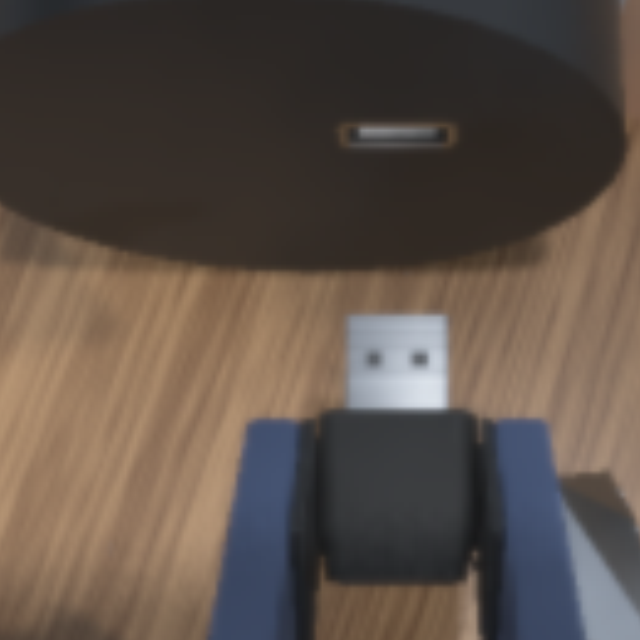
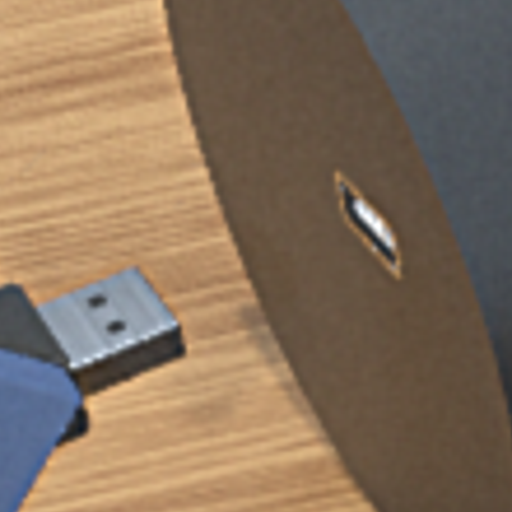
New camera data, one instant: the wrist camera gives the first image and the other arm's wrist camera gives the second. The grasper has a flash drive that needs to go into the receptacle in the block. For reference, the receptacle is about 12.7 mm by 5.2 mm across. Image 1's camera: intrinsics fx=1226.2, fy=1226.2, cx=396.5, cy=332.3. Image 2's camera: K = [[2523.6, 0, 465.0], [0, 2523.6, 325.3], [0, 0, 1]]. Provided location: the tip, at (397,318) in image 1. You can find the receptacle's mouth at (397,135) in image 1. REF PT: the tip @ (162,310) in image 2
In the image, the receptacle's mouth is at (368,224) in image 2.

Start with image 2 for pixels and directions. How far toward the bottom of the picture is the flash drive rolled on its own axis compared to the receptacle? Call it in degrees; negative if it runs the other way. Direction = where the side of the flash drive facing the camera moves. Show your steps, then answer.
Across its tip, its midline runs from (157,293) to (166,327)
Matched to the receptacle, that would run from (157,293) to (166,327)
So it's rolled about 0°
So: 0
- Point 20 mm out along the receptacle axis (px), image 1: (397,287)
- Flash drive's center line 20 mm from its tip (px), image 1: (397,484)
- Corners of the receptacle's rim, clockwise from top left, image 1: (345,126), (448,126), (446,143), (347,143)
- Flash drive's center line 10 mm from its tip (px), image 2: (72,347)
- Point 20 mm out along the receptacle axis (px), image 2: (196,295)
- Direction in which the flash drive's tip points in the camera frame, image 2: [0.88, -0.38, 0.29]
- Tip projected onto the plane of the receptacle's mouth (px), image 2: (368,224)
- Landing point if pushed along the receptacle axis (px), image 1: (397,135)
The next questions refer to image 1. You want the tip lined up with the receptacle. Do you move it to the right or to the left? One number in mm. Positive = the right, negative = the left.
0.0
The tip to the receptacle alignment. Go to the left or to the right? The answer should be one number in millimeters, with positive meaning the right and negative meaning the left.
0.0
